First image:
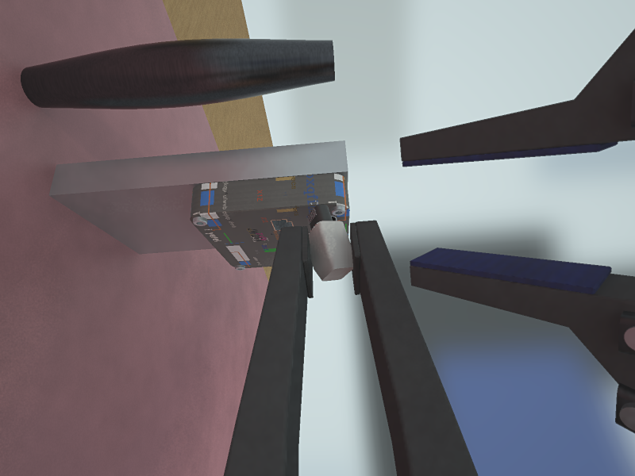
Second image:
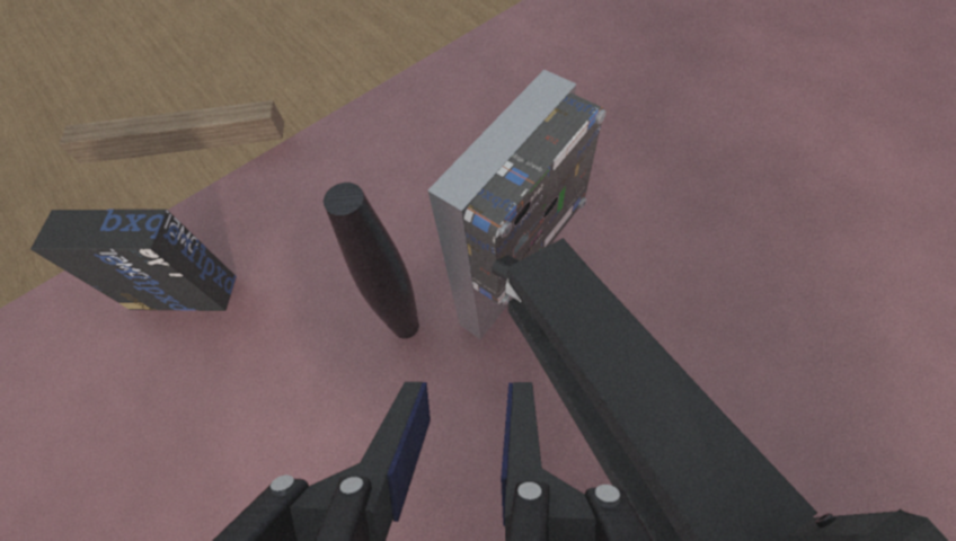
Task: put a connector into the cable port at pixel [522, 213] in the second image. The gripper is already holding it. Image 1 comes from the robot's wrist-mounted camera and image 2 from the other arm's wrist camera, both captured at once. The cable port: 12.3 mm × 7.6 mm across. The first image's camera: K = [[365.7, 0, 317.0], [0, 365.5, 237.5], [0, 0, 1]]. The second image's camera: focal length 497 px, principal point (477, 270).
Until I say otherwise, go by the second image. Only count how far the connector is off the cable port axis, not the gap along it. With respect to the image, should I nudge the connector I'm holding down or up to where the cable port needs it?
up
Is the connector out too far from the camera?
No
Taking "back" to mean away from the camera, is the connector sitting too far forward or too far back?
too far forward
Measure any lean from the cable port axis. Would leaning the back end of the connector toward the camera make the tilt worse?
Yes
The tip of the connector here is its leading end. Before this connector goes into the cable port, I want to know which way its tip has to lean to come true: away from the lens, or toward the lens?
Toward the lens
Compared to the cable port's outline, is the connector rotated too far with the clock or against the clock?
with
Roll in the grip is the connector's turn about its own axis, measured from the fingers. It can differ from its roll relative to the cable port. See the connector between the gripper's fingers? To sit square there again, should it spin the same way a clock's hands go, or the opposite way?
It should spin the opposite way to a clock's hands, by 30°.
